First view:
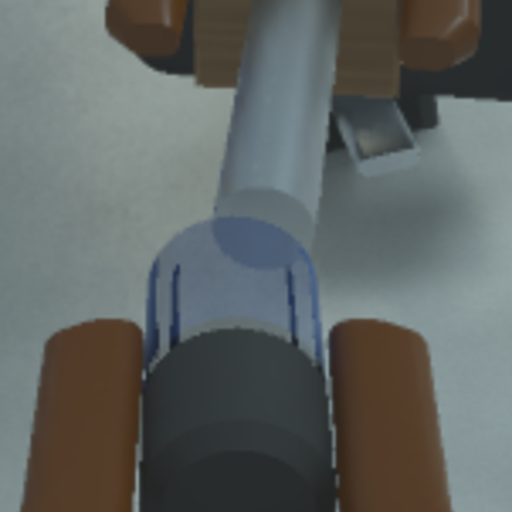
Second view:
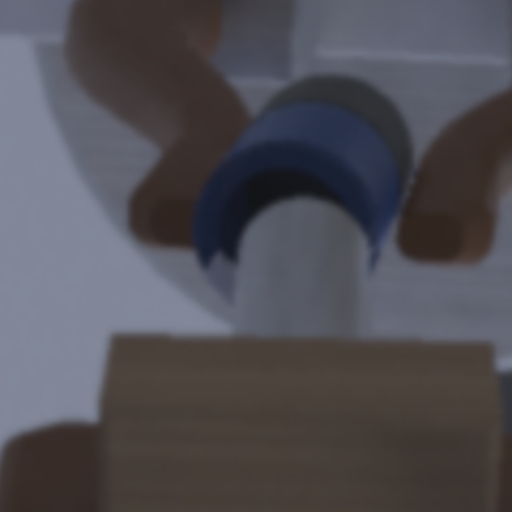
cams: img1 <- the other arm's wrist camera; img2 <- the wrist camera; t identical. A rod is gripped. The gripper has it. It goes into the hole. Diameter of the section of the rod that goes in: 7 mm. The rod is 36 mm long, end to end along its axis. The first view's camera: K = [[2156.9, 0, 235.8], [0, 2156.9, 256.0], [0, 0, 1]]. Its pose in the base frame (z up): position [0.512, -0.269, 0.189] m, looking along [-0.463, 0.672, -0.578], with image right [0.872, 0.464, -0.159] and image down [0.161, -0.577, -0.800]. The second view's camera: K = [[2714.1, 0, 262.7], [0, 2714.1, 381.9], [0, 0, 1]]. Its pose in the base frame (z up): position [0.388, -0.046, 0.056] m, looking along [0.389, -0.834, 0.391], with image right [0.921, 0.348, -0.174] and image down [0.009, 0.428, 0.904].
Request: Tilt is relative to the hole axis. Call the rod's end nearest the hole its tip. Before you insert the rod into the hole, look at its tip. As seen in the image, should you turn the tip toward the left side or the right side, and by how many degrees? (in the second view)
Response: The right side, 6.5 degrees
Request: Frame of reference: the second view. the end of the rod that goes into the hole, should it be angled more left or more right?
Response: right
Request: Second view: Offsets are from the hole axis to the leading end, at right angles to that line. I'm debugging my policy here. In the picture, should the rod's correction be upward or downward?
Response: Downward
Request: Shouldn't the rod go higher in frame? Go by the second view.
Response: No
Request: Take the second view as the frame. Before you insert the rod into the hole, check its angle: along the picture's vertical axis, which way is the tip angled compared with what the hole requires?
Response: Up
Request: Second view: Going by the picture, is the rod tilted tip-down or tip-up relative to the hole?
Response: tip-up
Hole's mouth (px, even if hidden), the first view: [232, 287]
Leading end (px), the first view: [263, 229]
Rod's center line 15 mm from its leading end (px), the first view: [282, 104]
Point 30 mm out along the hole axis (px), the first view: [227, 85]
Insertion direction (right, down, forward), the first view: [0.01, 0.50, -0.87]
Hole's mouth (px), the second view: [285, 234]
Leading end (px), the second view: [303, 260]
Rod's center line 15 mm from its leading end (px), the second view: [300, 376]
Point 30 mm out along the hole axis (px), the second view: [201, 378]
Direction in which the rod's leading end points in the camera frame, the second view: [0.02, -0.42, 0.91]
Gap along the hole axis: 9.1 mm
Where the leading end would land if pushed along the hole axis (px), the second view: [323, 222]
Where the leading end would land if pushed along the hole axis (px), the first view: [266, 298]
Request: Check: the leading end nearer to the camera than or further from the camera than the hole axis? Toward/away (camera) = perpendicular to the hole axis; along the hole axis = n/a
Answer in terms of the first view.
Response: Further
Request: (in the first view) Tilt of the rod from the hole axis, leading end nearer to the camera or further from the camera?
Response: Further
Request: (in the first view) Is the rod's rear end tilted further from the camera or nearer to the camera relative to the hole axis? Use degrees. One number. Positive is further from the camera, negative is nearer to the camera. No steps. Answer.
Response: -8.3
